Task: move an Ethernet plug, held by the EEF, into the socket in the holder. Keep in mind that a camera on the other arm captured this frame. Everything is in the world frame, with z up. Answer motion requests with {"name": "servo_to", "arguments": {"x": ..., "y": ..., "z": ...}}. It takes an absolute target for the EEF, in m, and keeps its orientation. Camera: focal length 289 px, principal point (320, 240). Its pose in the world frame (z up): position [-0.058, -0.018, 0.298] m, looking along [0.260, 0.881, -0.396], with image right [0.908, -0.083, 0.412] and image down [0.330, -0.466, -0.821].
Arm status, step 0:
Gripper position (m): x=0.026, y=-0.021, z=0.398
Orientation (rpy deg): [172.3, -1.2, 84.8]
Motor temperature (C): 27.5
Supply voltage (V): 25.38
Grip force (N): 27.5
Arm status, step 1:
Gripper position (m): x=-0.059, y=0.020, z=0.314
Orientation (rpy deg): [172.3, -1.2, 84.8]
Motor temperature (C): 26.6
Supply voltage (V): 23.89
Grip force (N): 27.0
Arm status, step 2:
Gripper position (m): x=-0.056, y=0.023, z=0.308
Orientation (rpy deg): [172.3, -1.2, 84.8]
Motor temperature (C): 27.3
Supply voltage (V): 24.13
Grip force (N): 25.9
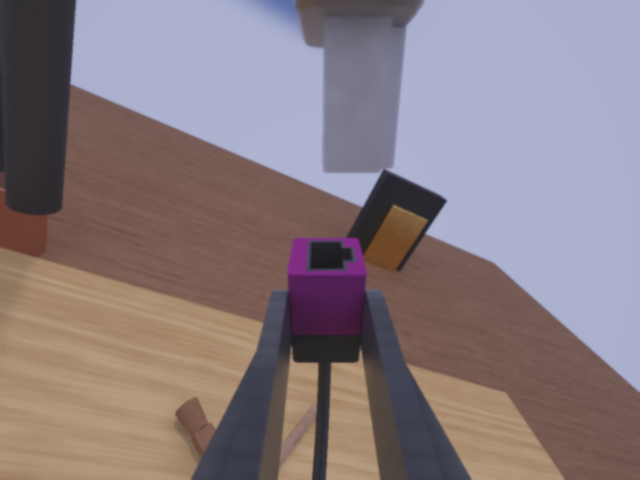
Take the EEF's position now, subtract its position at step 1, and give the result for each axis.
x=0.003, y=0.003, z=-0.006
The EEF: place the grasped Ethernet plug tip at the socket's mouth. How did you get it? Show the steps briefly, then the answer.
Now at x=-0.056, y=0.023, z=0.308
Move by x=0.009, y=0.017, z=-0.022
x: -0.056 + 0.009 = -0.047
y: 0.023 + 0.017 = 0.040
z: 0.308 - 0.022 = 0.286
Answer: {"name": "servo_to", "arguments": {"x": -0.047, "y": 0.040, "z": 0.286}}
